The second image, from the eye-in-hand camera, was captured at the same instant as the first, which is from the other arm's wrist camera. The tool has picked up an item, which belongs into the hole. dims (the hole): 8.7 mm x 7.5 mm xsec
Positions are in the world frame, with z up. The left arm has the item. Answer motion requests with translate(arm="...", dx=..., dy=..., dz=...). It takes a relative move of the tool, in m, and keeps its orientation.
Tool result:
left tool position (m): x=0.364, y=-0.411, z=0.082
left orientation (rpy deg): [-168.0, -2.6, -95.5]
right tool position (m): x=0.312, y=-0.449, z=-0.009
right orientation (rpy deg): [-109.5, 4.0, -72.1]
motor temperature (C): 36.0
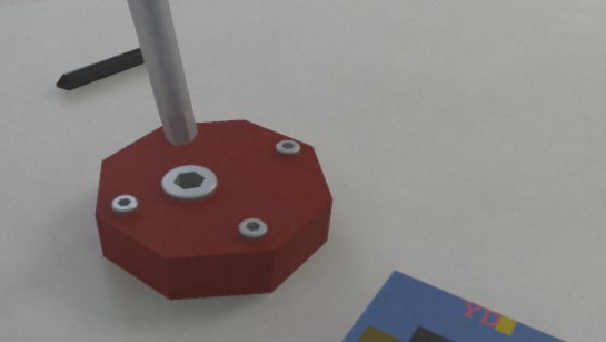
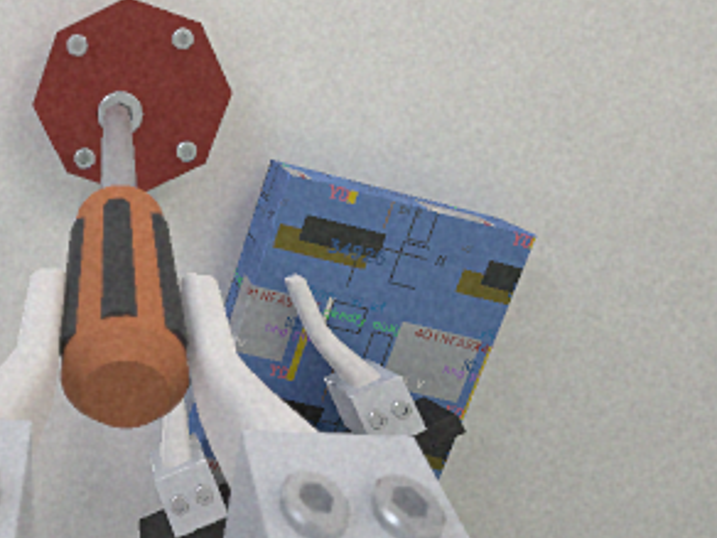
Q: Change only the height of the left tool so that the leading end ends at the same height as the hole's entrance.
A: translate(arm="left", dx=0.000, dy=0.000, dz=-0.012)
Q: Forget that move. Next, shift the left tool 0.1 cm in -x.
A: translate(arm="left", dx=-0.001, dy=0.000, dz=0.000)
